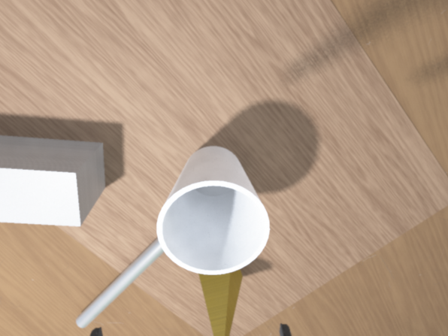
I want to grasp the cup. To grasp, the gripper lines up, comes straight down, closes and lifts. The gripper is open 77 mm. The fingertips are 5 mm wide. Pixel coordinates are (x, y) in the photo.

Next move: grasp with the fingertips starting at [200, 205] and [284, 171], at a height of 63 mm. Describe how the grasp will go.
It's held firmly, and lifts cleanly.
